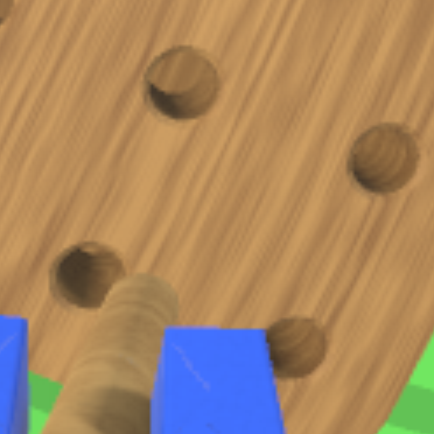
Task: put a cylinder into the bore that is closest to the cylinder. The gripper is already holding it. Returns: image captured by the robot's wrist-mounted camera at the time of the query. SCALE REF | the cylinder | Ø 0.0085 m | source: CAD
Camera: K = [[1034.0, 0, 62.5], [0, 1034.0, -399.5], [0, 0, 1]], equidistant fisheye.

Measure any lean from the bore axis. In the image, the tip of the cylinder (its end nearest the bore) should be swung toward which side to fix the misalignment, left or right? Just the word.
left
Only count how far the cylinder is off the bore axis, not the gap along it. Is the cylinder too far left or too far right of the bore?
right
